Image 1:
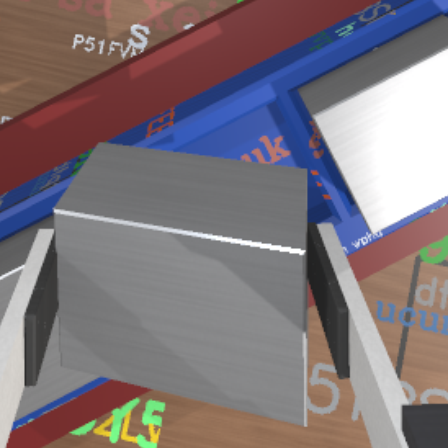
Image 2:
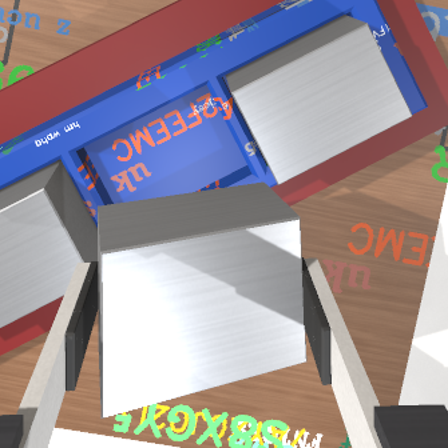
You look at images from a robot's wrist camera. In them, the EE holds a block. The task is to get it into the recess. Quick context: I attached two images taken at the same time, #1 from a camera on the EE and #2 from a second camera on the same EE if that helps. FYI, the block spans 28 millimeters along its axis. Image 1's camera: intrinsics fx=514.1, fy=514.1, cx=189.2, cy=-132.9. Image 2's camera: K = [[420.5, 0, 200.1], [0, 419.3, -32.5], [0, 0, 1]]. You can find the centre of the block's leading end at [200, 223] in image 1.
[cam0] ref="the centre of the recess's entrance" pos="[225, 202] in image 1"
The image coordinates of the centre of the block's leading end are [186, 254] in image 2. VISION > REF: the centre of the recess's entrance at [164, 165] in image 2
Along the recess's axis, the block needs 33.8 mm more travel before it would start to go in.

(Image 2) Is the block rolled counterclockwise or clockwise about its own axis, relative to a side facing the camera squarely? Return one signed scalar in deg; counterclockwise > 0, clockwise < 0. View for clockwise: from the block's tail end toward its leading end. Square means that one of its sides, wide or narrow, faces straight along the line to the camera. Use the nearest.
-21
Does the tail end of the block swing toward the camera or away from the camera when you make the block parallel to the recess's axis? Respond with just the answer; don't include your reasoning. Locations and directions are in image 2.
away
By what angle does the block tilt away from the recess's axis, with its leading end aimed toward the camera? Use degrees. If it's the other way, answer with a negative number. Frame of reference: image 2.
-8
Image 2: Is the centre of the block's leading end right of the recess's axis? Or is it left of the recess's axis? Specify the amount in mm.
9.8 mm right
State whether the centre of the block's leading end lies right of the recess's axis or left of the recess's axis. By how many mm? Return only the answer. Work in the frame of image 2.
9.8 mm right
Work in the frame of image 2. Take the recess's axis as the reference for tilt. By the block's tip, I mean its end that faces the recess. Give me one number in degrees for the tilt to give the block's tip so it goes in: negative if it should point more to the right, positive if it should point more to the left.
-13°
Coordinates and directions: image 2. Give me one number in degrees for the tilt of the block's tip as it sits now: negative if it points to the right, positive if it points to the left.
+13°
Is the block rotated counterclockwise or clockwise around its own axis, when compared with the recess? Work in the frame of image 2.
clockwise
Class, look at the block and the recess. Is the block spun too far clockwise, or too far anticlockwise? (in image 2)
clockwise
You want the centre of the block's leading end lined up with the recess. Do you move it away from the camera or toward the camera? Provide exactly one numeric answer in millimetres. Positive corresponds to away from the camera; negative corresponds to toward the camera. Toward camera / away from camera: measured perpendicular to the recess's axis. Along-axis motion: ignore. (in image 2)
-13.5
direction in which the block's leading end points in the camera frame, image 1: [0.24, -0.08, 0.97]
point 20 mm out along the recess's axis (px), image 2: [161, 192]
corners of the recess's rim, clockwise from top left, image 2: [74, 153], [206, 86], [253, 176], [122, 243]
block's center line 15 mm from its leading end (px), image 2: [197, 282]
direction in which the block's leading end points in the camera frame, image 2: [-0.26, 0.10, 0.96]
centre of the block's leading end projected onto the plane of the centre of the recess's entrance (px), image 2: [186, 197]
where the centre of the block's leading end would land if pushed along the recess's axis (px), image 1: [198, 160]
